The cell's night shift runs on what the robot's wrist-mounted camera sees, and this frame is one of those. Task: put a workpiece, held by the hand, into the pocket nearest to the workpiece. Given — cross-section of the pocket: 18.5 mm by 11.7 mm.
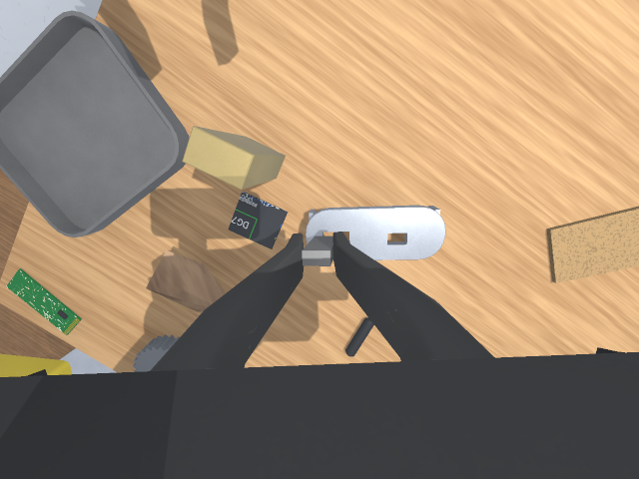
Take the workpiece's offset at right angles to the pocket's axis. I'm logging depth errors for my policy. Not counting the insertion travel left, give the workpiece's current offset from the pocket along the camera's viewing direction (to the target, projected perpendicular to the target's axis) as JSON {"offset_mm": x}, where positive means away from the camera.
{"offset_mm": 1.5}
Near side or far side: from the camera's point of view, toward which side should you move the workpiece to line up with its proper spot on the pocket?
Near side
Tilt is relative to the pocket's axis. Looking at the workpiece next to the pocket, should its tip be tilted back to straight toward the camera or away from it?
Its tip should be tilted back toward the camera.
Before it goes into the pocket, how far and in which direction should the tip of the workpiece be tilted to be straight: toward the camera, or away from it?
6° toward the camera
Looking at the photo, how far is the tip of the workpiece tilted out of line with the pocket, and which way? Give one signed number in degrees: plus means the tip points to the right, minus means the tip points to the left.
3°
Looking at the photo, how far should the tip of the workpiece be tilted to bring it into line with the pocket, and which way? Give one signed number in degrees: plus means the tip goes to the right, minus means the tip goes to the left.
-3°
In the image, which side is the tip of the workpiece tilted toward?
Right
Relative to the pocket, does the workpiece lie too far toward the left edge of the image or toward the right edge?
It lies too far toward the left edge.
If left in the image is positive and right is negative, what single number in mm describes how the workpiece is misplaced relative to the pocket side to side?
+6.8 mm
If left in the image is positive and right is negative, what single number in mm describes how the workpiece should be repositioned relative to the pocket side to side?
-6.8 mm
